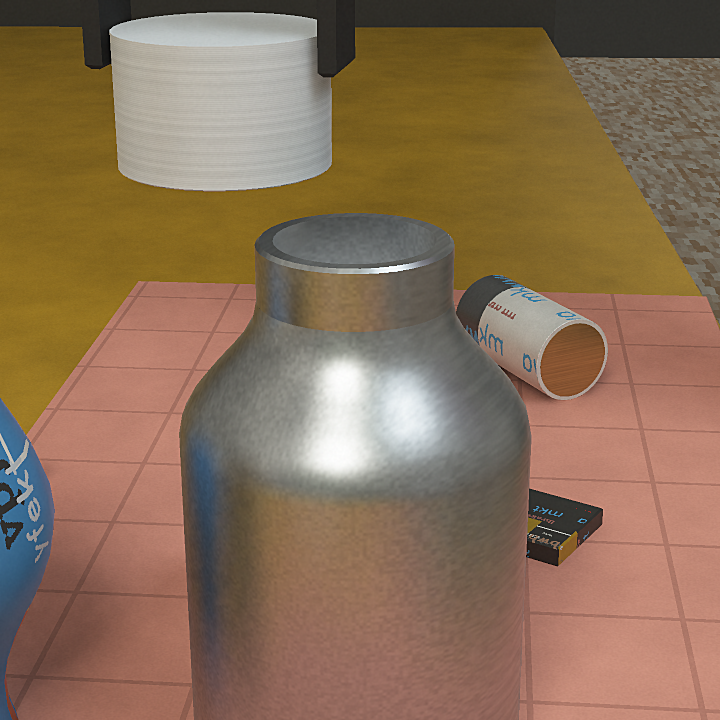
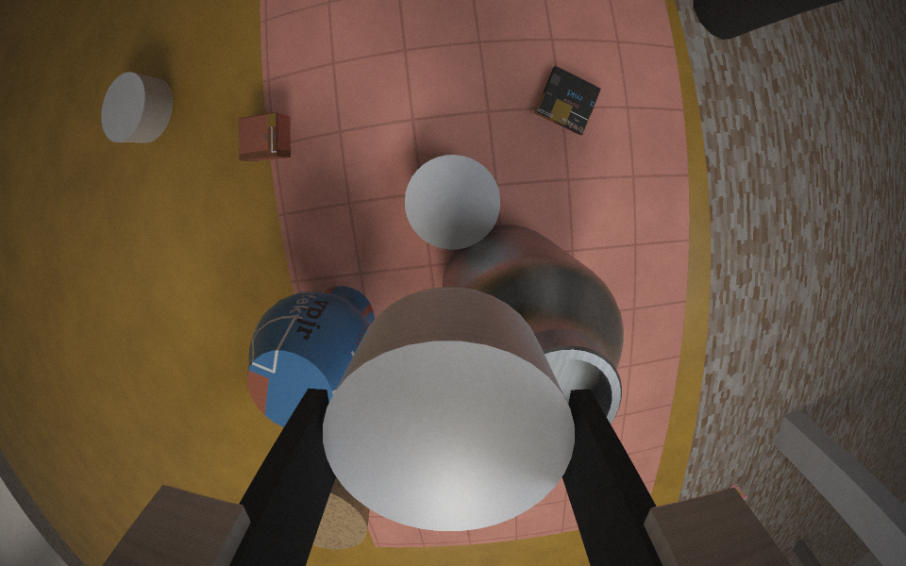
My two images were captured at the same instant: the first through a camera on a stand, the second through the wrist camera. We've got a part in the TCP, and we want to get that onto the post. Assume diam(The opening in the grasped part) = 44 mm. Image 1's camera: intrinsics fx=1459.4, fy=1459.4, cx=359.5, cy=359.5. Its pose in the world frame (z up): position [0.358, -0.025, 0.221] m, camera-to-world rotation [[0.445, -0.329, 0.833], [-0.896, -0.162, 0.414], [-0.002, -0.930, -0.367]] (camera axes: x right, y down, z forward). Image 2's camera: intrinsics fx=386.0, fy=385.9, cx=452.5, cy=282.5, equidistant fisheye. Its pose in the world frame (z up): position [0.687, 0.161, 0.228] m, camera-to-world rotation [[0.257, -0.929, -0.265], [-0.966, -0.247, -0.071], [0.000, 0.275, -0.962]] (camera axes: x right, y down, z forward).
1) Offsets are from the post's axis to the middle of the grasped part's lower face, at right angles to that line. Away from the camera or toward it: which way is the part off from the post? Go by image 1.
away
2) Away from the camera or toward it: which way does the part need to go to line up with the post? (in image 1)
toward
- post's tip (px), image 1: [354, 239]
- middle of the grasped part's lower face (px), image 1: [225, 164]
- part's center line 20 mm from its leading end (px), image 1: [222, 77]
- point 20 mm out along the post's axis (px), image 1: [354, 148]
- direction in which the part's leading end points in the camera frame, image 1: [0.00, 0.93, 0.37]
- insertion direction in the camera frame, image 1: [0.00, 0.93, 0.37]
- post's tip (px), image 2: [559, 408]
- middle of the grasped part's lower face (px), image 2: [449, 376]
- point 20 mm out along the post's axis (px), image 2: [576, 449]
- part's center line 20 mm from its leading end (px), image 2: [448, 422]
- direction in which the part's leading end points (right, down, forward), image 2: [0.00, -0.27, 0.96]
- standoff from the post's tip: 10.5 mm
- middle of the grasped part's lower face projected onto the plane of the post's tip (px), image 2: [449, 358]
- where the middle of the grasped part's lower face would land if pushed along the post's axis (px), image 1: [227, 208]
